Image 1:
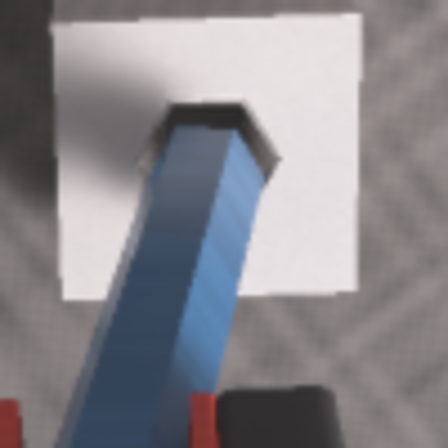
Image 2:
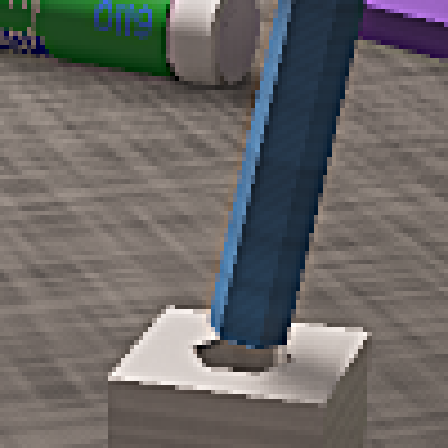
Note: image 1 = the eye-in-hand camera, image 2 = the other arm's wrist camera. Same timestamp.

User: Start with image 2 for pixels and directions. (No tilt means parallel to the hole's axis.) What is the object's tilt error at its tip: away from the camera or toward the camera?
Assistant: The tip is off by 5° toward the camera.

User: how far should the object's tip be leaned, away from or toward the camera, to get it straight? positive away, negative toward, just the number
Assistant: +5°

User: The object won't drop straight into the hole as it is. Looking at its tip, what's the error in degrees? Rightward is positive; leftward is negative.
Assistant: -11°

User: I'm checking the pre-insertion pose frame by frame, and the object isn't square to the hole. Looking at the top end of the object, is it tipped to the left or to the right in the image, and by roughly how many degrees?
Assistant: To the right, about 11°
